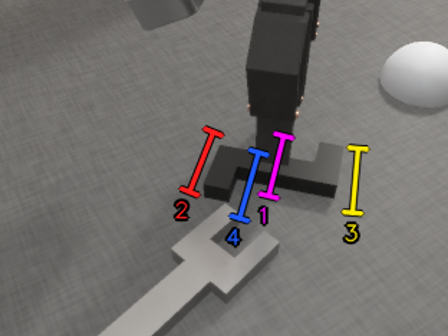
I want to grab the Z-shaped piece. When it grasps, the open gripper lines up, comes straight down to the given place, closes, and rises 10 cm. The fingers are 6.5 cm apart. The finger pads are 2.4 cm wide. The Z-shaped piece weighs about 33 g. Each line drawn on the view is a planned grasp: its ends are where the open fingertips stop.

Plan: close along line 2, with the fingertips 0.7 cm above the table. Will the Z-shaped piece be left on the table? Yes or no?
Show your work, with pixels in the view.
Open fingertips: [189, 191] and [213, 132]
Way in: clear.
The fingers overlap it by 0.7 cm from their tips.
They meet a corner or a slope.
That's too steep for friction to hold.
Answer: Yes
